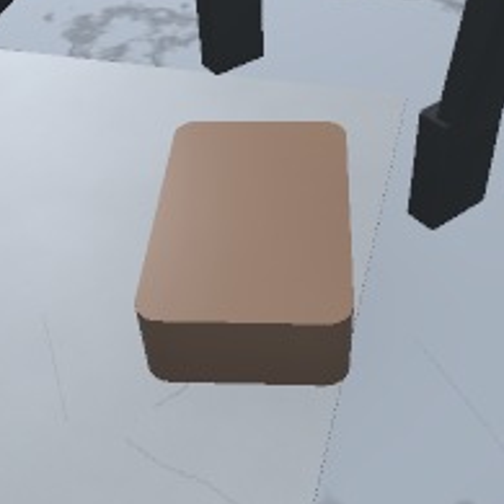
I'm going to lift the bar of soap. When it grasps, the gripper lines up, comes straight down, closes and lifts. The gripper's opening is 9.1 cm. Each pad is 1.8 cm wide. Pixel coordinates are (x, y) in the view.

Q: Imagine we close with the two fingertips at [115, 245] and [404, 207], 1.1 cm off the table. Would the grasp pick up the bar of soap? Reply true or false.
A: true
